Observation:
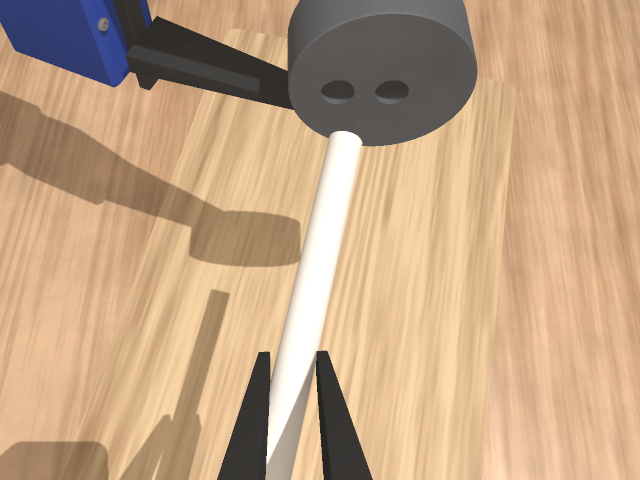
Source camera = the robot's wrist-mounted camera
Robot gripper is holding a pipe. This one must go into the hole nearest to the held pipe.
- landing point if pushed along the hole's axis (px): (342,90)
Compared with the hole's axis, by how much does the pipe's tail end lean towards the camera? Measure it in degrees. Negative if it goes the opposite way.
-3
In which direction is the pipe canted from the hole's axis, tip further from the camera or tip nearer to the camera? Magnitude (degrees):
nearer, 3 degrees
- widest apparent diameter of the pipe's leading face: 34 px
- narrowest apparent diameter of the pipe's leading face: 19 px
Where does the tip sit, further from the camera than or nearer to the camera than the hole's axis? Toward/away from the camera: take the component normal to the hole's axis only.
nearer
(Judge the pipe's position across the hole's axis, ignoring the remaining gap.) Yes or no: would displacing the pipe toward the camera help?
No
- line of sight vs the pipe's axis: 56 degrees
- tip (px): (345,141)
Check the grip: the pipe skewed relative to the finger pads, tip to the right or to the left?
right
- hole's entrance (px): (337,92)
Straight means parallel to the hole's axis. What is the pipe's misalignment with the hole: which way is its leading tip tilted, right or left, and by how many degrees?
Right, 14 degrees
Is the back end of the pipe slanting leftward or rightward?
It slants leftward.
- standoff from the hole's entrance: 21 mm
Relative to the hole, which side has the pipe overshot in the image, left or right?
Right
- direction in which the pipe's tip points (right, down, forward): [0.21, -0.89, 0.41]
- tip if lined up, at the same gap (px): (340,143)
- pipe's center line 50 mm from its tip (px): (312,287)
